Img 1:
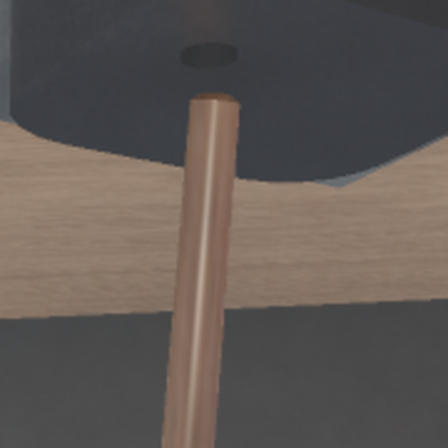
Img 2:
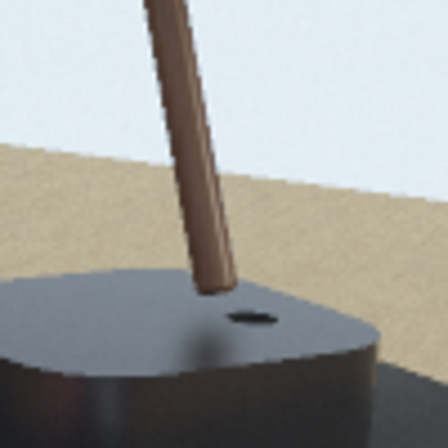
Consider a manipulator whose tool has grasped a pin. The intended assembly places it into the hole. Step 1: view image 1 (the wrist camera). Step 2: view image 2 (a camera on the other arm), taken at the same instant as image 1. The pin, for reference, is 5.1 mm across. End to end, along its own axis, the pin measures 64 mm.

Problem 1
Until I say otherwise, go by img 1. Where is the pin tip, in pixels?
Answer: [215, 94]
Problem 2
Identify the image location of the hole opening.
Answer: [209, 55]
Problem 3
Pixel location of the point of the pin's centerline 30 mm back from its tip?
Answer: [191, 402]
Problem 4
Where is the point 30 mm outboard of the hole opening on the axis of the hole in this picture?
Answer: [226, 359]
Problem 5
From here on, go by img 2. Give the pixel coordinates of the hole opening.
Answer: [251, 318]
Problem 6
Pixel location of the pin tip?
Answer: [217, 294]
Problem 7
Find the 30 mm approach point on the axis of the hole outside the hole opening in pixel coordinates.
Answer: [271, 64]
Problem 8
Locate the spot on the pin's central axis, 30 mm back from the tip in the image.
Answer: [172, 43]
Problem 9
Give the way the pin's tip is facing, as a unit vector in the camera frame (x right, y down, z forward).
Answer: [0.18, 0.98, 0.02]
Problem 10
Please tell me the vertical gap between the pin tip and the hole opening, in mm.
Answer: 2.5 mm
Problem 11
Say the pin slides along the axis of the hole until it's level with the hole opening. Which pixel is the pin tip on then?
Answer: [216, 314]
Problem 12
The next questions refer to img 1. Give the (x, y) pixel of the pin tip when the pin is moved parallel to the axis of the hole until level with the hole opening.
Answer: [214, 72]
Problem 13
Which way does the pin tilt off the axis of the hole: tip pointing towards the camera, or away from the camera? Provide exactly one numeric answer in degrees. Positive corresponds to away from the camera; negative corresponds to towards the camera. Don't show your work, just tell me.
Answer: -17
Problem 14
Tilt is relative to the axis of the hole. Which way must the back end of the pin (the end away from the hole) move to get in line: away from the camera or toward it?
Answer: Toward it
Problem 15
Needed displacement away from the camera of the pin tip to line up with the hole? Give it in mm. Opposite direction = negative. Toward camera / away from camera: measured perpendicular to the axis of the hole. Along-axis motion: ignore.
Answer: -4.2
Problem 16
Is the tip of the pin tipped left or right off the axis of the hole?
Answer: Right
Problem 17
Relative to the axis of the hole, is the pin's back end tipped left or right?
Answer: Left
